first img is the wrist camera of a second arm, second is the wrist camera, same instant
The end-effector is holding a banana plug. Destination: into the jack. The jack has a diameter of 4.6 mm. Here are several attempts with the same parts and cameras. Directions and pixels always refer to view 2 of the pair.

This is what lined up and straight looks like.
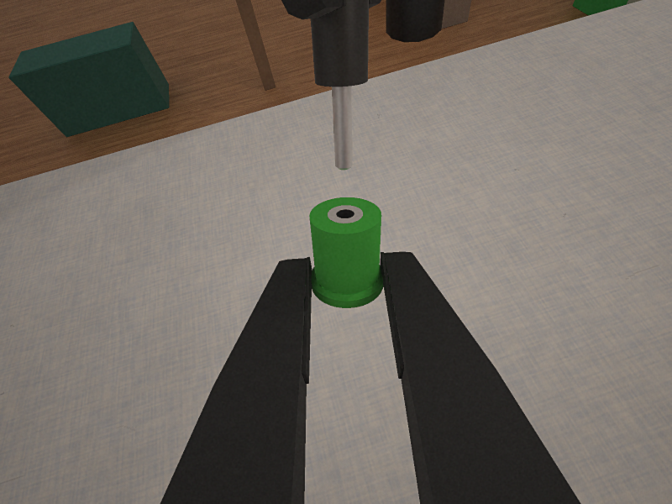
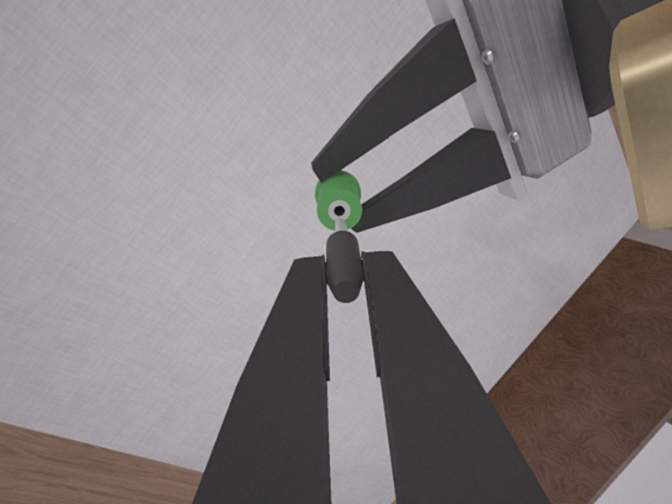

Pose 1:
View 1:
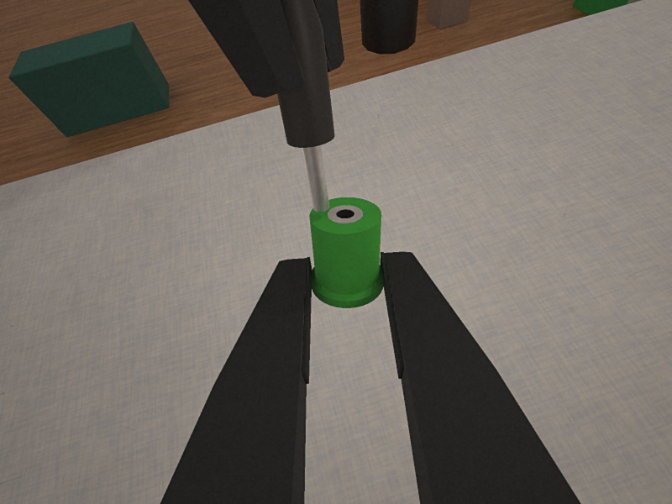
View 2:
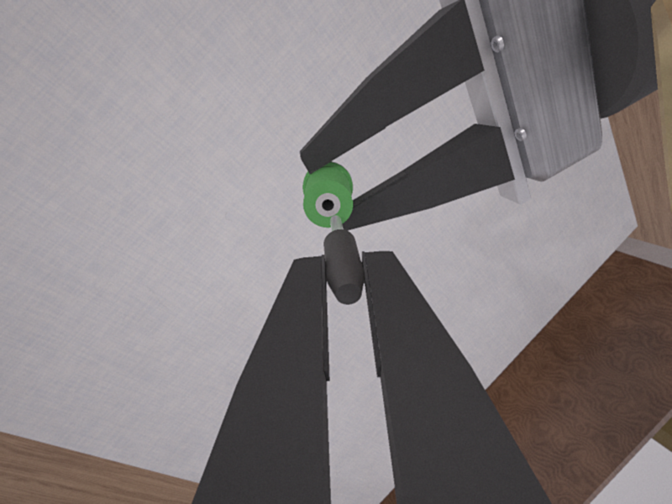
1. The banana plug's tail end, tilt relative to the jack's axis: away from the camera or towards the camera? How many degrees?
3 degrees away
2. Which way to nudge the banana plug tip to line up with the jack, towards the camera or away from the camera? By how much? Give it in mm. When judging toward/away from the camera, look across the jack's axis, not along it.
5 mm towards
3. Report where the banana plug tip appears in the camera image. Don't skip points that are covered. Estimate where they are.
(335, 219)
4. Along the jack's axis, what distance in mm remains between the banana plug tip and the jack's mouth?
2 mm

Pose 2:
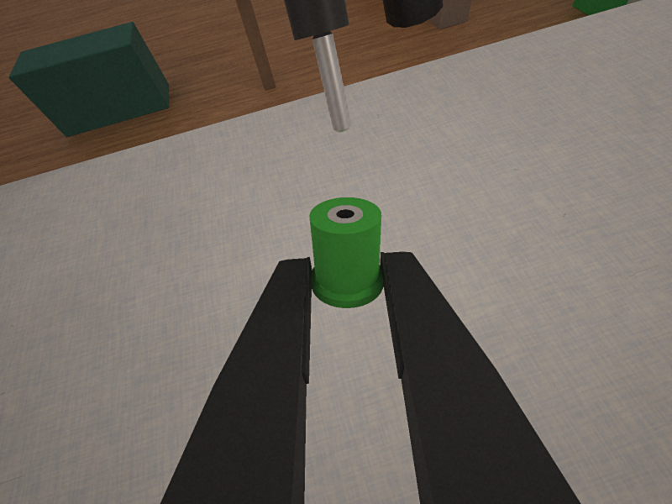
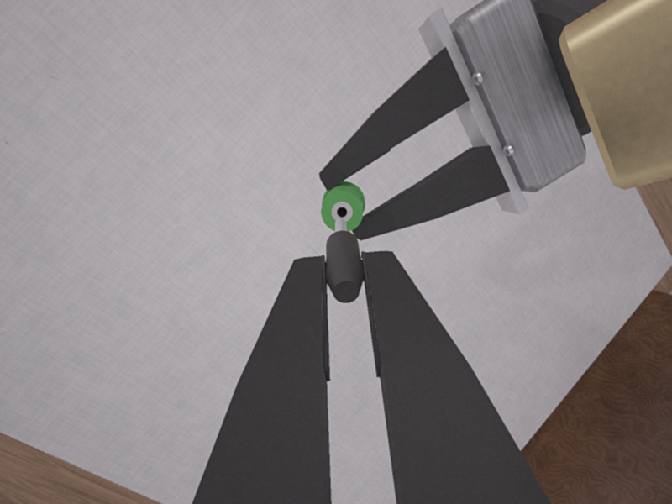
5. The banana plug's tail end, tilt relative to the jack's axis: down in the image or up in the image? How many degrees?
10 degrees down
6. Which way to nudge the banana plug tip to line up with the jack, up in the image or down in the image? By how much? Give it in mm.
0 mm
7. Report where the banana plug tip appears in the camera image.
(340, 223)
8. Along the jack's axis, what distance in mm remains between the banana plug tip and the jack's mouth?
21 mm

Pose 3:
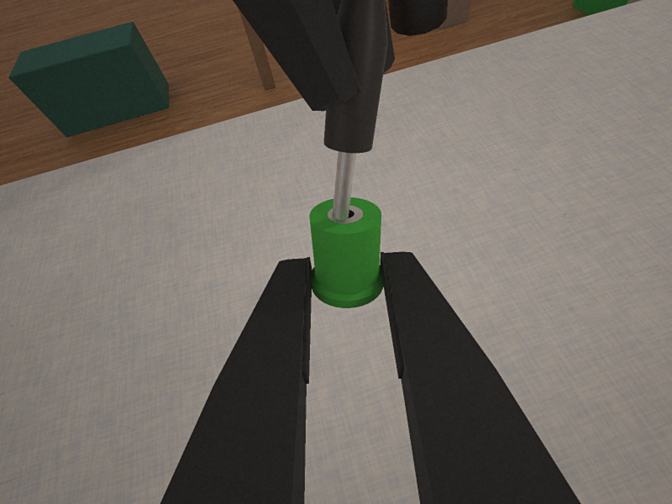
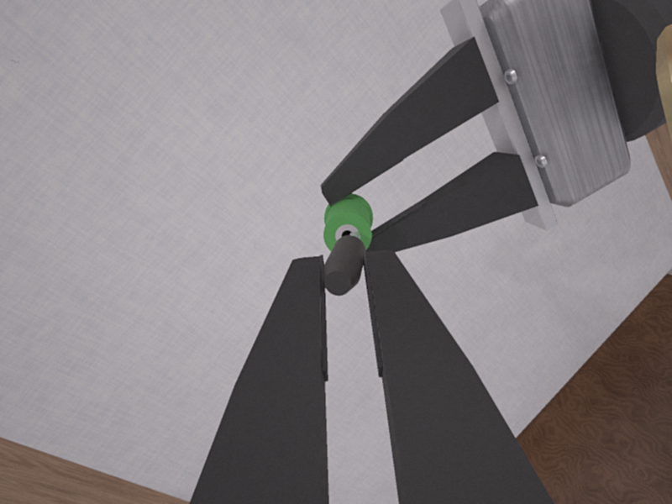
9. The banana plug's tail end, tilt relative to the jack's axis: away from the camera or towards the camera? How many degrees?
5 degrees towards
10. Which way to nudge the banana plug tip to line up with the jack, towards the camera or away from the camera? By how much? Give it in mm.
0 mm
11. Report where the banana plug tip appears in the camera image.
(355, 236)
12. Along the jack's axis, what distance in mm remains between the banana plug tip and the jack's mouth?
0 mm
